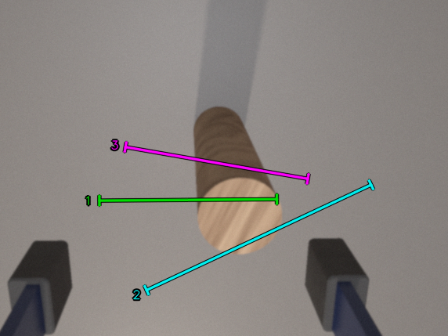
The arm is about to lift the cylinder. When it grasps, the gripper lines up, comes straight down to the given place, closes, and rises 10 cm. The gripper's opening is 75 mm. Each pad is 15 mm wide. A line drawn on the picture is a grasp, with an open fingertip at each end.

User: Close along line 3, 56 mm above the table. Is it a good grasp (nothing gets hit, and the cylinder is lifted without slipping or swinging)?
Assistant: Yes.
